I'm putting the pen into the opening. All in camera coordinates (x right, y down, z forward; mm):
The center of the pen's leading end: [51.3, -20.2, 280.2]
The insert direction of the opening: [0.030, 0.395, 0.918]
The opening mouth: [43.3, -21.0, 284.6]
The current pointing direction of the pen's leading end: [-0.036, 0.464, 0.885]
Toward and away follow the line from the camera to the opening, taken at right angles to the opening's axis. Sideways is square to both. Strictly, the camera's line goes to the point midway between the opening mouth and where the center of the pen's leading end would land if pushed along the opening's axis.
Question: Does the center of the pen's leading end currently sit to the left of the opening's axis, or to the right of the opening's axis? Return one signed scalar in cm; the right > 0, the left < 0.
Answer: 0.8

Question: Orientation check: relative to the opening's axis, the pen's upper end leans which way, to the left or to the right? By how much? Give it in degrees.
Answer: 2° right

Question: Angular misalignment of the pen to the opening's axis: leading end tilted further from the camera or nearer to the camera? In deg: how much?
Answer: 5° nearer
